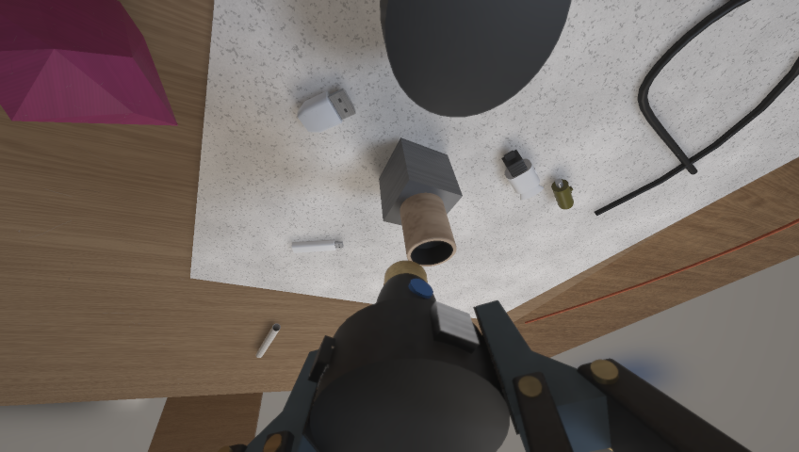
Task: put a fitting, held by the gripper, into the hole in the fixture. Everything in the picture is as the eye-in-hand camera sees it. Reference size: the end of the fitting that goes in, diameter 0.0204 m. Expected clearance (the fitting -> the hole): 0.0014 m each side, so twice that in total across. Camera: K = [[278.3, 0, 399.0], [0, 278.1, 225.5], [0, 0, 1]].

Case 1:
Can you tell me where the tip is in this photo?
(405, 277)
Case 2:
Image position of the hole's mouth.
(431, 253)
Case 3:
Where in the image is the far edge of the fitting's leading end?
(408, 293)
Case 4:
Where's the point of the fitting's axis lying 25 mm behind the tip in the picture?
(406, 313)
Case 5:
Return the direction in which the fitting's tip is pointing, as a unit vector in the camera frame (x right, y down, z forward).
[0.01, -0.41, 0.91]
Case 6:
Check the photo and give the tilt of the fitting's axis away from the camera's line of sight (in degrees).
35°
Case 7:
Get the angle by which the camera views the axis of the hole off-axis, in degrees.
57°
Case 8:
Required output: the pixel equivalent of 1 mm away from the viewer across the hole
1.0
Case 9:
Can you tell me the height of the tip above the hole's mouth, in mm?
16.4 mm
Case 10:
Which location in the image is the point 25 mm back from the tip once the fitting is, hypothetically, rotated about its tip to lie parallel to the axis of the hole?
(413, 329)
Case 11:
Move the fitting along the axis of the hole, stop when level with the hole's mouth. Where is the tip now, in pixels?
(401, 249)
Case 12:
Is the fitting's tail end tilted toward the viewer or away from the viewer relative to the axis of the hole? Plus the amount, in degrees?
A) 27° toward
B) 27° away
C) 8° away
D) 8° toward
A
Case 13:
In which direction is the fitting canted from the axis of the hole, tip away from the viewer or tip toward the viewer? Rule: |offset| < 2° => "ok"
Away
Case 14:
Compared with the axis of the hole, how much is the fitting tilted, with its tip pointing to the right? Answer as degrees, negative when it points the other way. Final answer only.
2
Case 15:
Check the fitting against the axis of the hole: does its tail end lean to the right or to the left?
Left
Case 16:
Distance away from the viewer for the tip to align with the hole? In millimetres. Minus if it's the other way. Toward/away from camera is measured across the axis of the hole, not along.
8.7
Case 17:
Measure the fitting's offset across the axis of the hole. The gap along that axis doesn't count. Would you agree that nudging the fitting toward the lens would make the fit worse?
Yes
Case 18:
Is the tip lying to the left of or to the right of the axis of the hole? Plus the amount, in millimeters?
Left, 15.3 mm
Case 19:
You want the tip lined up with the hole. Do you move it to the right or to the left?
Right
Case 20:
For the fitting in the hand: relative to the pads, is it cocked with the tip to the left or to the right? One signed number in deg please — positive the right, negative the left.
0
